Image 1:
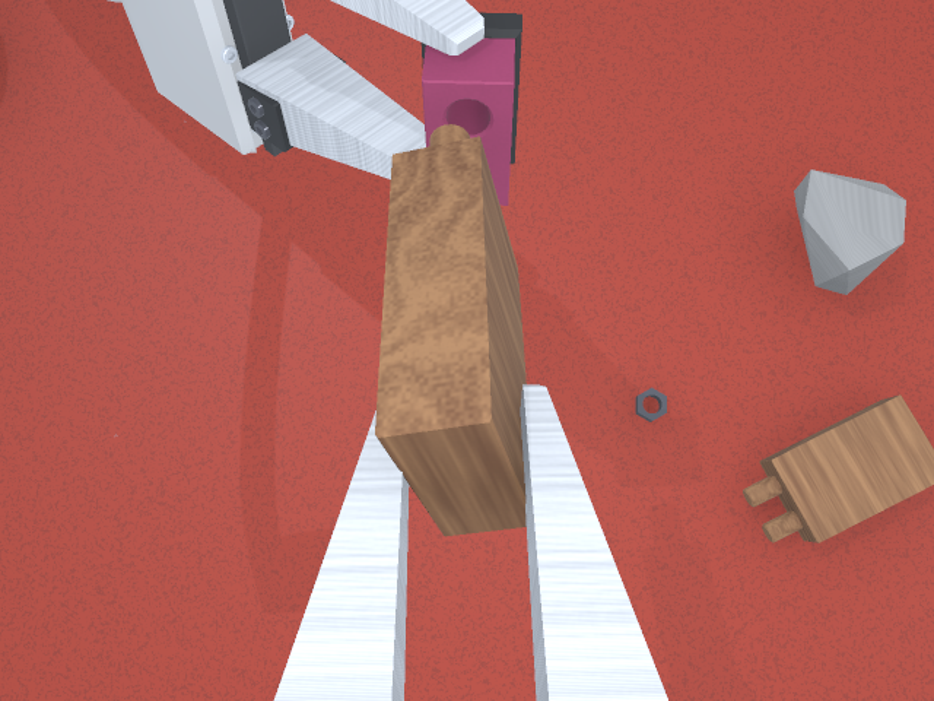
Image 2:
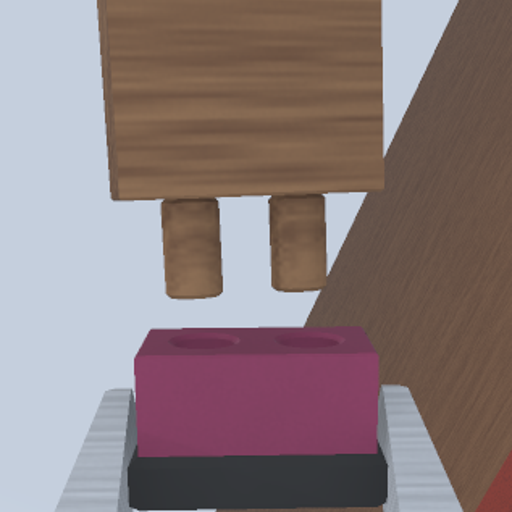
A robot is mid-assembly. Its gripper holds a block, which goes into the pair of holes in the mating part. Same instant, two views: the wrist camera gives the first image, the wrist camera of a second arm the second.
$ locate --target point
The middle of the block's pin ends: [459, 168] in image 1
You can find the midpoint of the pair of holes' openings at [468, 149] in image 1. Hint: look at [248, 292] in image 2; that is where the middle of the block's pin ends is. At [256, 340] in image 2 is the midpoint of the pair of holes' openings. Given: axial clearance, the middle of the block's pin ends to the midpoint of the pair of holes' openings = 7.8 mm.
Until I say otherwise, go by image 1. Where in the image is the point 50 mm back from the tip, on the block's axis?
[462, 352]
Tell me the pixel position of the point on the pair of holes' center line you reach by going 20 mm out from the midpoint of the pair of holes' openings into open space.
[464, 213]
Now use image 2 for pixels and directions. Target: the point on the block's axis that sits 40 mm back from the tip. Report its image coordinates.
[236, 16]
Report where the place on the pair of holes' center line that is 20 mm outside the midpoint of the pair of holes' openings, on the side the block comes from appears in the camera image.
[255, 210]
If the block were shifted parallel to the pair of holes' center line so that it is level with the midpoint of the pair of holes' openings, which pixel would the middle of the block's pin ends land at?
[248, 342]
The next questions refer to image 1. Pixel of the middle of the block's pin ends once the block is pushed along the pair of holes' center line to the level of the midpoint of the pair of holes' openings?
[461, 144]
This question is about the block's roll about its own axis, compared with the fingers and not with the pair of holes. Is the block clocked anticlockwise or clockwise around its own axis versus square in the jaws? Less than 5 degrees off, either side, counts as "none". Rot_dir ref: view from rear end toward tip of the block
anticlockwise
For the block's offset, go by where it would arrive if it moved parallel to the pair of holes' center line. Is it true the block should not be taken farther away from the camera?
No
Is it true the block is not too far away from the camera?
Yes
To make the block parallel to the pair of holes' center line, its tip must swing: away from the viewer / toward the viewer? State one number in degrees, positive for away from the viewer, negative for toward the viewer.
-2
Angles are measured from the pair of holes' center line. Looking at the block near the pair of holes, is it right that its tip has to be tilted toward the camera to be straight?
Yes
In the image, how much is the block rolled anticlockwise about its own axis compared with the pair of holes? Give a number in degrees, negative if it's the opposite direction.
13
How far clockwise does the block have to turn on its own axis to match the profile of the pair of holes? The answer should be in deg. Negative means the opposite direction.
13
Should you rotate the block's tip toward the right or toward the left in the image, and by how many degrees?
Toward the right, 3°
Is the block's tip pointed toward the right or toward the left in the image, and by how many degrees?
Toward the left, 3°
